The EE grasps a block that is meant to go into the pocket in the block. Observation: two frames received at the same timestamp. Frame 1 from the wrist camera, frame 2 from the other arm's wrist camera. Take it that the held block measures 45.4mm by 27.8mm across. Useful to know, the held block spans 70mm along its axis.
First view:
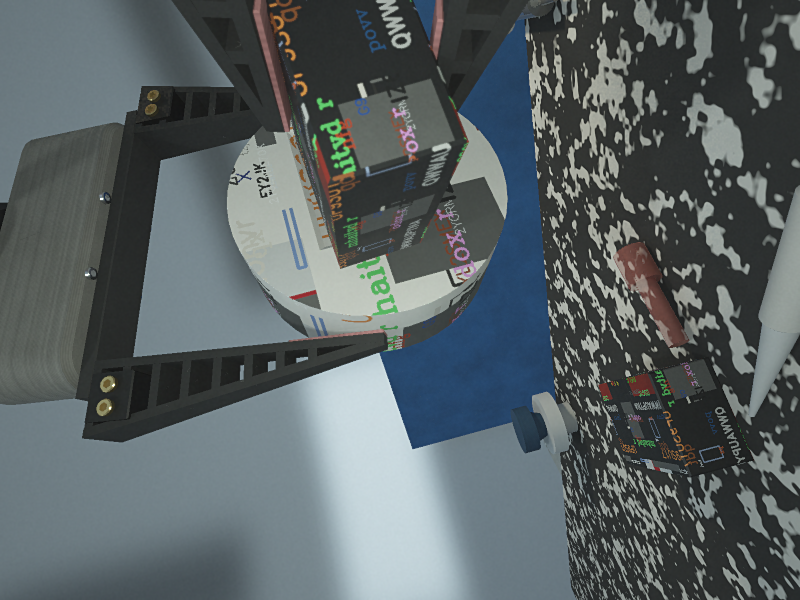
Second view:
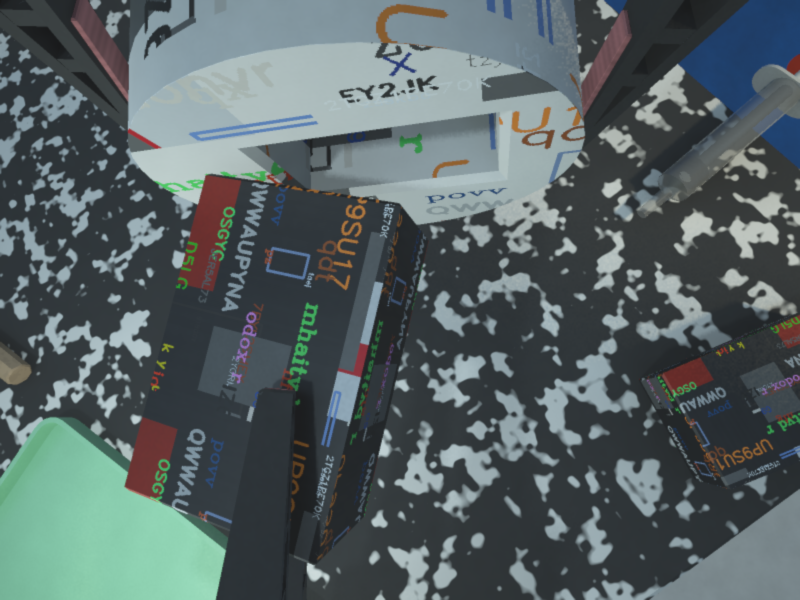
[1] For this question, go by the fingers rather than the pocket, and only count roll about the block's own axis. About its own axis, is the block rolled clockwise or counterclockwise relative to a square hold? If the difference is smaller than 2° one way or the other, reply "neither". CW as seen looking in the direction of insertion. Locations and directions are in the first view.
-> counterclockwise
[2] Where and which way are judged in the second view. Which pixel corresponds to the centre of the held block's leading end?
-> (325, 206)
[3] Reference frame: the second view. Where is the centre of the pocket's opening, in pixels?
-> (387, 166)
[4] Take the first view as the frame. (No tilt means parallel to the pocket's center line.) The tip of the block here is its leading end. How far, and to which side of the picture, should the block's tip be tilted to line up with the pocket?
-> 2° to the right
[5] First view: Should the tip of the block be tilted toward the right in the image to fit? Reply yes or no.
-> yes
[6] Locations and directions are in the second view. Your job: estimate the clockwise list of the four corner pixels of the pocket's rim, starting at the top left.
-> (251, 151), (500, 117), (499, 178), (311, 199)
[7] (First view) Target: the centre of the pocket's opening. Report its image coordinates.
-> (352, 174)
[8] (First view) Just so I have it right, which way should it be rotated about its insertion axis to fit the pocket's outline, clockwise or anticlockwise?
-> Clockwise
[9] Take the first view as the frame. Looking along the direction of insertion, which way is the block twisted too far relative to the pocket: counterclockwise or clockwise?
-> counterclockwise
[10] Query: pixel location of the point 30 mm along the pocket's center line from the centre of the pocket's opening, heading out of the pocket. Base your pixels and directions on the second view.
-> (392, 295)
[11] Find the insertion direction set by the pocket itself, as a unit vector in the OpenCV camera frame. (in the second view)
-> [-0.04, -0.99, 0.10]
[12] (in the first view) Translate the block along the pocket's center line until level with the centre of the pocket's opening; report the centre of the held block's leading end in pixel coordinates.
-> (359, 208)
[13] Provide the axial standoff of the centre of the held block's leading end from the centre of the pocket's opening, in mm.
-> 8.5 mm
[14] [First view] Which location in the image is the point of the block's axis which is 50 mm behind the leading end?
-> (359, 111)
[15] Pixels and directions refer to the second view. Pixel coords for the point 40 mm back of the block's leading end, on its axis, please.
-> (283, 374)
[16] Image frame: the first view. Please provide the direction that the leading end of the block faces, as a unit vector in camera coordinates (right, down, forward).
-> [-0.08, 0.15, 0.99]
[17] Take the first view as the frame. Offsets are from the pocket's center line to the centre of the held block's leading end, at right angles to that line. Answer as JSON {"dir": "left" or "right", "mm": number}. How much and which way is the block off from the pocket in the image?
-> {"dir": "right", "mm": 1.5}
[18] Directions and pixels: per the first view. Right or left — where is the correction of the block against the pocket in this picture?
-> Left
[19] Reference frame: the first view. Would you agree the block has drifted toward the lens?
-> Yes
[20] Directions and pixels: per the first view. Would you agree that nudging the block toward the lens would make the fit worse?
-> Yes
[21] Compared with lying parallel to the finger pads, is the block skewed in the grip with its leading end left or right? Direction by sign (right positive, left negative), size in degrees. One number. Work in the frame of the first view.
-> -2
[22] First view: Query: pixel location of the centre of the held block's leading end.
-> (358, 193)
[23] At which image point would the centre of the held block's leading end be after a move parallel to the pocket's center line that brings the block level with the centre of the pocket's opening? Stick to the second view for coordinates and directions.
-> (324, 171)
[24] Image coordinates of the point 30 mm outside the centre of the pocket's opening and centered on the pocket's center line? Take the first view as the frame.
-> (345, 110)
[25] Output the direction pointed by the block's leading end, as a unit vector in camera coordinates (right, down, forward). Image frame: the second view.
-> [0.23, -0.97, 0.05]
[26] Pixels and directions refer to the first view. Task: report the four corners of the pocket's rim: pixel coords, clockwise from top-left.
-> (292, 133), (376, 114), (417, 220), (324, 244)
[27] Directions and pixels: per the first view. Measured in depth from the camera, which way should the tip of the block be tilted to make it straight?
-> Toward the camera
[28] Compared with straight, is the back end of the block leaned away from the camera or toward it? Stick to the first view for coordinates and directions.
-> Toward the camera
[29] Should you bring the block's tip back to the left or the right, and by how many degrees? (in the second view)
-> The left, 15°
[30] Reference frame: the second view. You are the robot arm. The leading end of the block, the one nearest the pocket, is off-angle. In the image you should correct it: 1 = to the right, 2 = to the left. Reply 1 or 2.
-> 2
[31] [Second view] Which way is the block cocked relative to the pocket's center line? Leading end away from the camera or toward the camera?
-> toward
